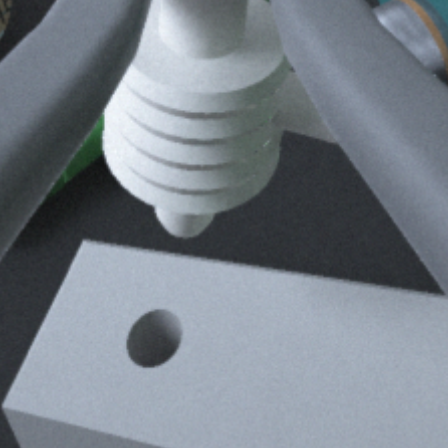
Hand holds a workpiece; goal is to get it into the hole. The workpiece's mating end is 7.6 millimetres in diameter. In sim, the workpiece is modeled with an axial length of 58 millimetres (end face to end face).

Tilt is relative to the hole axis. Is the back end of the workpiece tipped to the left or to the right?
right
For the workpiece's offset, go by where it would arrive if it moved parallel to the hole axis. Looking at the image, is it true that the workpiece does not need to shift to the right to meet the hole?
Yes
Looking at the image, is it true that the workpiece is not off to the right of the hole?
No
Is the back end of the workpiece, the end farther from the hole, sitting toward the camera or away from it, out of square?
Toward the camera
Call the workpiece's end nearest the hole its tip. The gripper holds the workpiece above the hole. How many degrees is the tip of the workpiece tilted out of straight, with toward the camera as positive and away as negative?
-6°
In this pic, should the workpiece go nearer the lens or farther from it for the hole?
Farther
